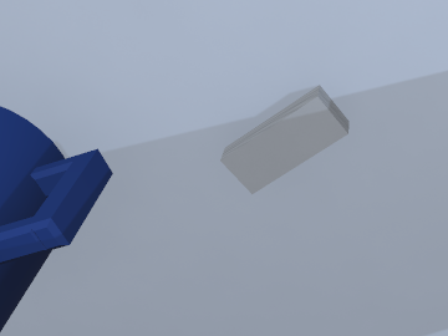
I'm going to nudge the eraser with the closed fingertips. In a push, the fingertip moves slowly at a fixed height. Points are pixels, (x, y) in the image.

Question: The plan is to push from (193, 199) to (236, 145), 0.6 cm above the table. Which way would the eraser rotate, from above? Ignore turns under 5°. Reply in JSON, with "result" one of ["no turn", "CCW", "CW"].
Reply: {"result": "CW"}
